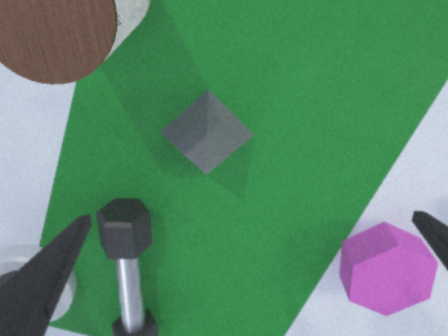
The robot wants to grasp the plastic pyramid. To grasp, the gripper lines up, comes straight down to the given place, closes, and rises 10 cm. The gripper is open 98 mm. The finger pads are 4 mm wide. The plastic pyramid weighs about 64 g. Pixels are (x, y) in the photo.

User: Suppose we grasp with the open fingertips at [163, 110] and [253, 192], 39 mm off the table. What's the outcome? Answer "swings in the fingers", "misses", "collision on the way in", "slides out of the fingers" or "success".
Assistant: success
